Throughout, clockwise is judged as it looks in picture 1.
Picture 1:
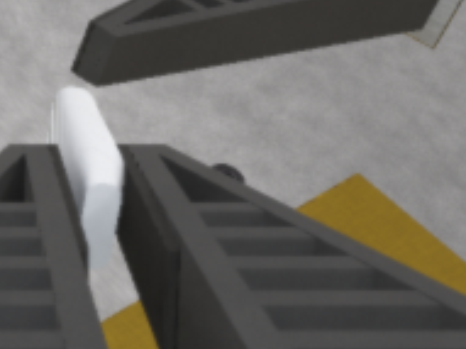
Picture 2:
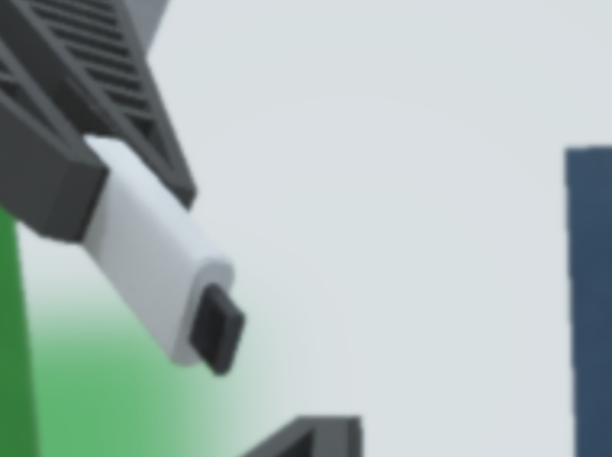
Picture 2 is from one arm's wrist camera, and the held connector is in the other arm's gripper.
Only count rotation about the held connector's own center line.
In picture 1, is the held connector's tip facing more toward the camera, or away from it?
Away
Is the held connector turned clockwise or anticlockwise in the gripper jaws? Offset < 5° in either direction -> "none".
Clockwise
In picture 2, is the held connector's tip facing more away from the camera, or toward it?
Toward
